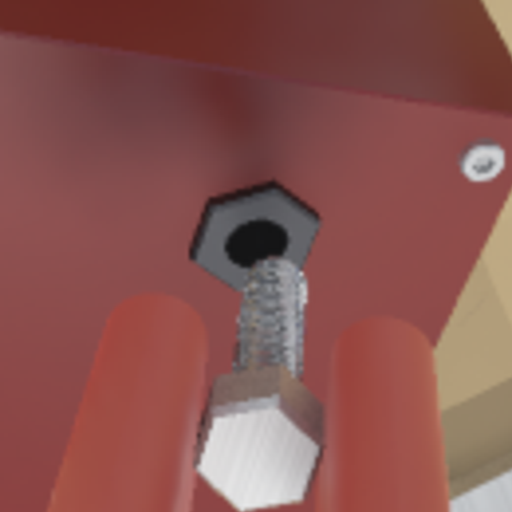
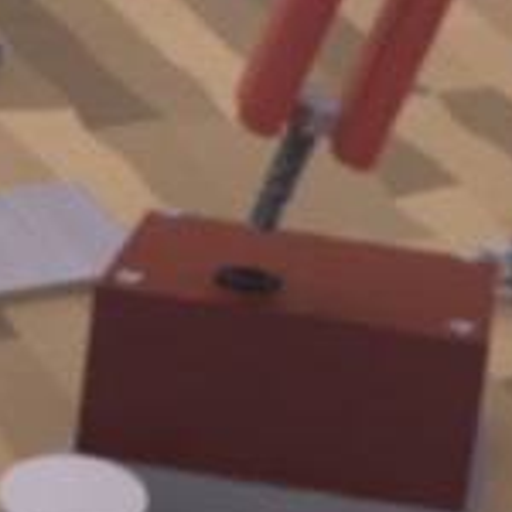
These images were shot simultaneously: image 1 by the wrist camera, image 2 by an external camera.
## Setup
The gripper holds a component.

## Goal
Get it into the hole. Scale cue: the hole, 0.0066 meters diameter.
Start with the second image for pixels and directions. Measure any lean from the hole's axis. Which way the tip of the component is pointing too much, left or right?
It points too much to the left.
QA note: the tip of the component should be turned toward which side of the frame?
Right
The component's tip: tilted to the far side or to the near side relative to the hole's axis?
far side
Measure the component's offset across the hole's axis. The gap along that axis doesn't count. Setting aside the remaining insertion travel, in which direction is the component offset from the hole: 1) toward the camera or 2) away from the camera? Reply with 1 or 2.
1
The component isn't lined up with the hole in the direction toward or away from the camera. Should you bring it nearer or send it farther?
Farther
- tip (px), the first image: [275, 285]
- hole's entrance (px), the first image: [256, 244]
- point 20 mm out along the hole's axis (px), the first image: [292, 395]
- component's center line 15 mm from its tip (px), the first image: [266, 373]
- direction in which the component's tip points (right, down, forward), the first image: [0.05, -0.27, 0.96]
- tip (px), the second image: [260, 225]
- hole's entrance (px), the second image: [249, 274]
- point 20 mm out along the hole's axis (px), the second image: [263, 167]
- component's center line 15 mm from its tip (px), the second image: [292, 155]
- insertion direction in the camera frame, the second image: [-0.13, 0.96, 0.23]
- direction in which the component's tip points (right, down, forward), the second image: [-0.39, 0.83, 0.41]
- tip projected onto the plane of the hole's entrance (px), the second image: [252, 279]
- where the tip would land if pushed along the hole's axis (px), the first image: [258, 213]
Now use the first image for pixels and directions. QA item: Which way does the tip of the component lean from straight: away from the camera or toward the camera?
The tip leans 17.5° away from the camera.
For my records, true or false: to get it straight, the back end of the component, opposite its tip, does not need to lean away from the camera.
False
